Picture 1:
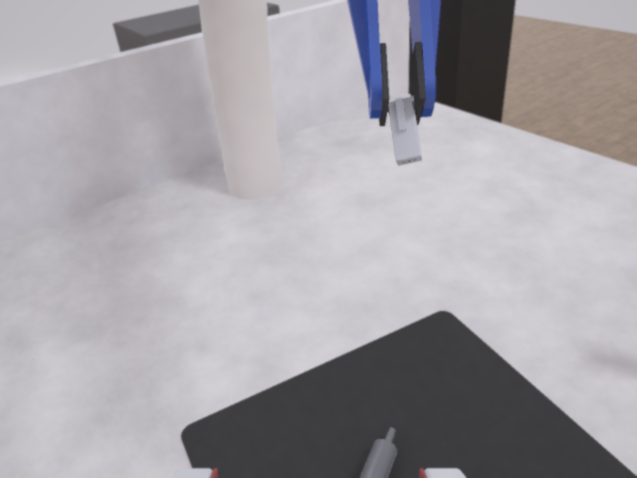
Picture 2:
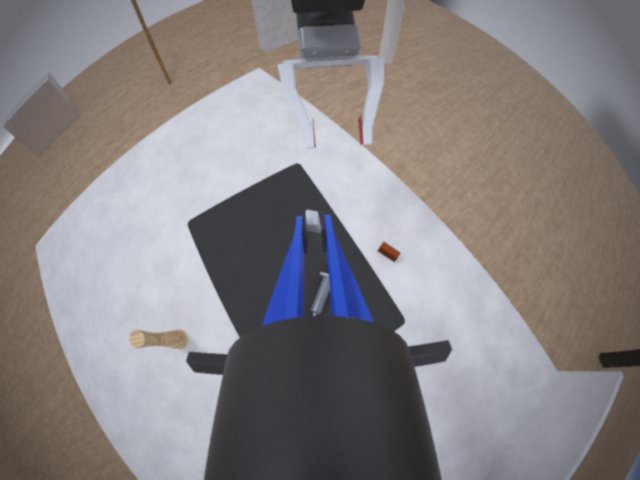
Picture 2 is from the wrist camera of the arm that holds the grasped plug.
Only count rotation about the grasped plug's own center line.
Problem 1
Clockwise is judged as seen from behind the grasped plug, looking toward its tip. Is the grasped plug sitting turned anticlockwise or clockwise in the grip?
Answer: Clockwise
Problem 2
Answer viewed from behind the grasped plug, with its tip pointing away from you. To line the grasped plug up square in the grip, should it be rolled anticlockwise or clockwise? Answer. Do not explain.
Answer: Anticlockwise
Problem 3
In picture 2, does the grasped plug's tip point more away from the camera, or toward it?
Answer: Away
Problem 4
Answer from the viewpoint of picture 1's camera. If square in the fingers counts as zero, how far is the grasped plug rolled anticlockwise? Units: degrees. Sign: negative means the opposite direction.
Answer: 18
